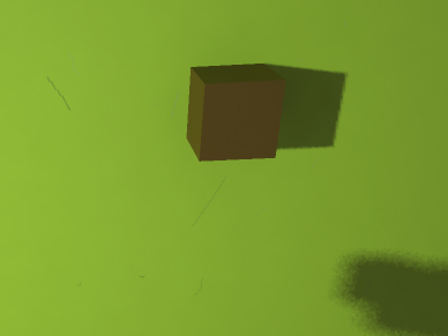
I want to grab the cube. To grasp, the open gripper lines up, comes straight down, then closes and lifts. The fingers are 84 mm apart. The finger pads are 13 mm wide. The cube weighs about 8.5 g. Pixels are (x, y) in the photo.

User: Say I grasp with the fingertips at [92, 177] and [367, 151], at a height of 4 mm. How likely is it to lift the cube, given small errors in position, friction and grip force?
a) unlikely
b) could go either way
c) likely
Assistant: a
